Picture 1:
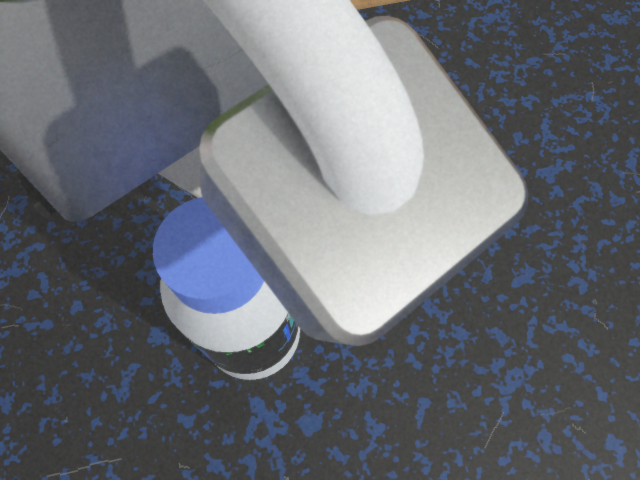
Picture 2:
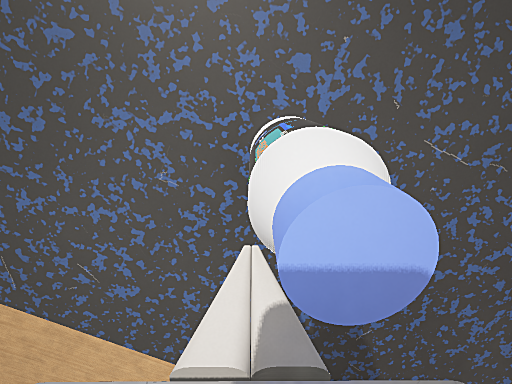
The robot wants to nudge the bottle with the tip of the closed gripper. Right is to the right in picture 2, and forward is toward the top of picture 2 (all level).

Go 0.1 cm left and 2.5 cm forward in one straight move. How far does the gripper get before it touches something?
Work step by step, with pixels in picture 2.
Path of the gripper's tip: [251, 256] to [248, 195]
Height above the table: 4.2 cm to 4.2 cm
After 1.2 cm, a finger hits the bottle at [279, 254].
Answer: About 1.2 cm
